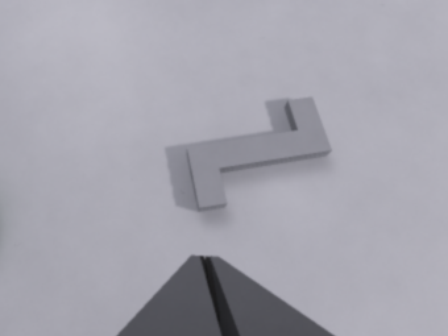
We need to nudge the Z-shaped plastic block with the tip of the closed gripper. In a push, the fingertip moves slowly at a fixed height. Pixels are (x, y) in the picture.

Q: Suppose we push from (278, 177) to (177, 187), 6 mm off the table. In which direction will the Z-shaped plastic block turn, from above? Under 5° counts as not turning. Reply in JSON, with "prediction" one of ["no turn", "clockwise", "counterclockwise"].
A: {"prediction": "clockwise"}
